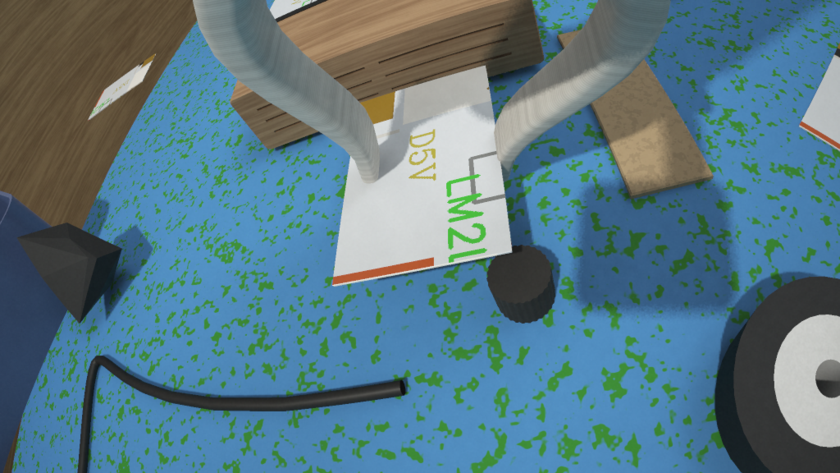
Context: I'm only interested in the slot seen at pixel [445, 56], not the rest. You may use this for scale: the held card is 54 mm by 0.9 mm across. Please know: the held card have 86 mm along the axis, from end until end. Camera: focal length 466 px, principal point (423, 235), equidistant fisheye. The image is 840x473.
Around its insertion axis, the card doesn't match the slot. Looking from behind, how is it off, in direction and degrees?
Counter-clockwise by 2°
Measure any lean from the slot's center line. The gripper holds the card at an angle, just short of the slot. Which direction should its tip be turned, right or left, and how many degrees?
Left, 5 degrees
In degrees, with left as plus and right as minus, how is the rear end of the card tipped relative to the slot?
+5°
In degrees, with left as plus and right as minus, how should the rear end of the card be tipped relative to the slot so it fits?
-5°
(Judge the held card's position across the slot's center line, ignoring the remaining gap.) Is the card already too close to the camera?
No
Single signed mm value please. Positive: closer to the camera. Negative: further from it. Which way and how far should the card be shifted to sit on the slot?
1.5
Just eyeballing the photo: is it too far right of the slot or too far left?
It's too far left.
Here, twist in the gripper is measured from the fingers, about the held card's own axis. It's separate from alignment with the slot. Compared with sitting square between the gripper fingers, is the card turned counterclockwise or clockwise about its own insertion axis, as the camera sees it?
Counterclockwise
